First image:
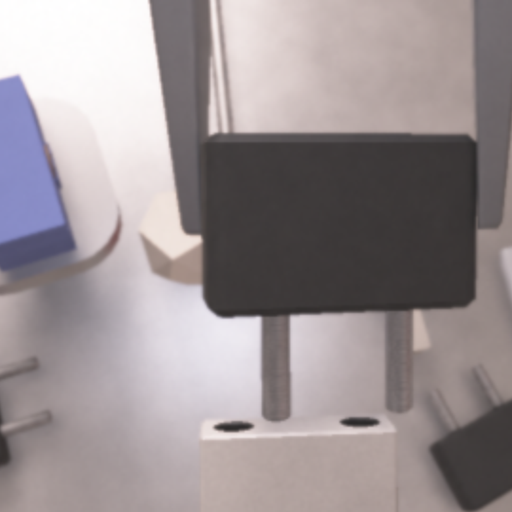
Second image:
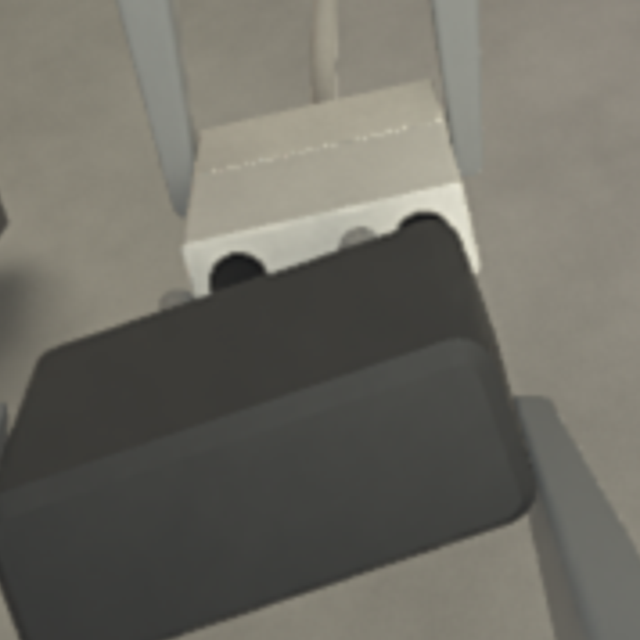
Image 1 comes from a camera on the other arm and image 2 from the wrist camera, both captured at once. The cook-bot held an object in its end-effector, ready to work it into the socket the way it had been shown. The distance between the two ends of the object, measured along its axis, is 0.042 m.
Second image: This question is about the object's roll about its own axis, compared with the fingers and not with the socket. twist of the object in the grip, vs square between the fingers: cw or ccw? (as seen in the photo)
ccw
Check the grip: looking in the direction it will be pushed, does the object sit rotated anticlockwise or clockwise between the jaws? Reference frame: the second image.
It sits rotated anticlockwise between the jaws.
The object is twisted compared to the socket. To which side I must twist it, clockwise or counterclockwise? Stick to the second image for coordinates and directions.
Clockwise
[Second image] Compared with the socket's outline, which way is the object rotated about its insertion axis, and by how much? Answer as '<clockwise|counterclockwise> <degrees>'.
counterclockwise 6
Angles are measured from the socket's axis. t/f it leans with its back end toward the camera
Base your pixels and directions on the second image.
true
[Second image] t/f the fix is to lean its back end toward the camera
false
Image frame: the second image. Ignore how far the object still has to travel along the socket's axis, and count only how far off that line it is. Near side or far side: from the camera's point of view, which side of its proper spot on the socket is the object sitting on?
Far side
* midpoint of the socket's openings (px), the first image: x=297, y=424
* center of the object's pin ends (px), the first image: x=338, y=413
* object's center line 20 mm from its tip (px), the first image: x=338, y=281
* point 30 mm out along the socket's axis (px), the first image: x=295, y=224
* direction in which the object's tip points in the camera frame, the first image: [0.01, 1.00, 0.05]
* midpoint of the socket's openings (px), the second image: x=331, y=260
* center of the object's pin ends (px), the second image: x=269, y=277
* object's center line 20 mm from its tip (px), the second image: x=264, y=373
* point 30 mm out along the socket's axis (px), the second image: x=342, y=428
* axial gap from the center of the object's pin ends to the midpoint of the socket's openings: 1 mm
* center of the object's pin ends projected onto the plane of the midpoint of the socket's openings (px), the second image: x=270, y=270
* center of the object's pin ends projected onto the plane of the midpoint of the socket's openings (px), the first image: x=338, y=423
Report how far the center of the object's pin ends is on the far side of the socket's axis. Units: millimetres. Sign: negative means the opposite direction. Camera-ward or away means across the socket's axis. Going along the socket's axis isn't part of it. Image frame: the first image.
0
